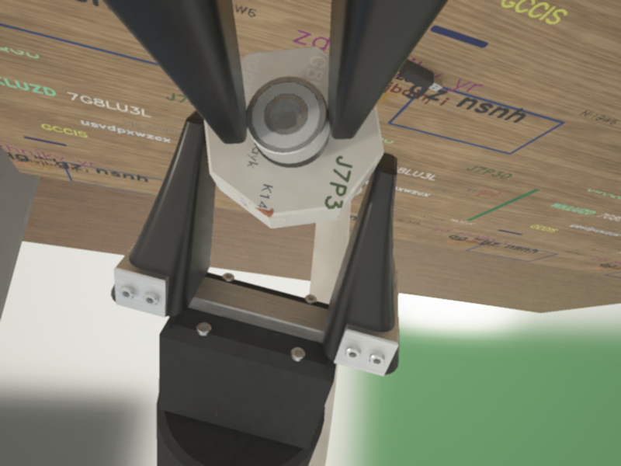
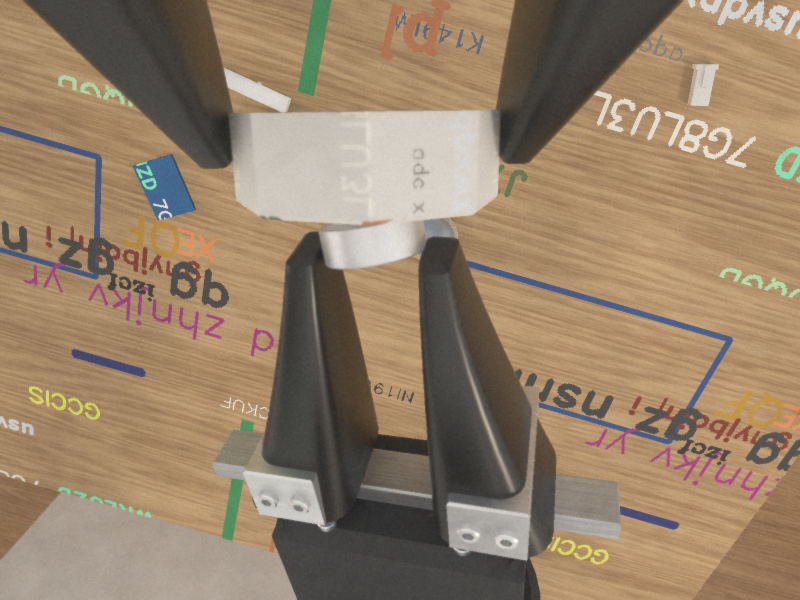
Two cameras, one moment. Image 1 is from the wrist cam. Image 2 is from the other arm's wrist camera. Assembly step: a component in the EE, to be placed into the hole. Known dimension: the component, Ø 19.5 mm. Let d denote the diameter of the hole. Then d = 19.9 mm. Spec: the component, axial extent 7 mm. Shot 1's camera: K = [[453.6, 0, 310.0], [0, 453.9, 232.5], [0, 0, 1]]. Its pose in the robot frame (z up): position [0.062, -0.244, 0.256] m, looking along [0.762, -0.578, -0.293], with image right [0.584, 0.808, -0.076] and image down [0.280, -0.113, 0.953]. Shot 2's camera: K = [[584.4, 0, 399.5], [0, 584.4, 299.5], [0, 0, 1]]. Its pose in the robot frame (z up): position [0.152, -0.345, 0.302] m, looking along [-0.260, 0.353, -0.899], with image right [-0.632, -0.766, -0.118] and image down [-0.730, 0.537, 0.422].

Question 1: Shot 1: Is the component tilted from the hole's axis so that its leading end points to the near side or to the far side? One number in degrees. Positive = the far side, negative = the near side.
0

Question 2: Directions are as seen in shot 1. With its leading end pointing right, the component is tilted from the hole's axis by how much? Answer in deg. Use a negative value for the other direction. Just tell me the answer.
10

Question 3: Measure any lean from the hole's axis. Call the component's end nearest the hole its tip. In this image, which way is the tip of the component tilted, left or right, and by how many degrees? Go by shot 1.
Right, 10 degrees
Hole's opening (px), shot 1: (291, 130)
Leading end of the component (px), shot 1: (291, 125)
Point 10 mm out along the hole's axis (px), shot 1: (290, 114)
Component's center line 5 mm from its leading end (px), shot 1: (287, 117)
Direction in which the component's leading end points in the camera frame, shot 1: [0.14, 0.16, 0.98]
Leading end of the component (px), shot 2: (369, 219)
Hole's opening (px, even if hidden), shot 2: (369, 202)
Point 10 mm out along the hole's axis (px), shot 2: (370, 255)
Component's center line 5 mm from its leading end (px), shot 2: (374, 245)
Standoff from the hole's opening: 3 mm
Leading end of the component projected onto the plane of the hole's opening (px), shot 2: (369, 202)
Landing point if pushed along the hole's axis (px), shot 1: (291, 130)

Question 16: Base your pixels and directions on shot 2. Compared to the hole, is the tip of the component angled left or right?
Left.

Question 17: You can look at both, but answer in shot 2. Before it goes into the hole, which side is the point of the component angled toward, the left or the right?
It's angled toward the left.

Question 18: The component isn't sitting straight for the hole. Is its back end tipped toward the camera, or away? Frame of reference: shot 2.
Toward

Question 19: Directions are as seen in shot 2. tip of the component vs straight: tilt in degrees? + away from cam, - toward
+3°
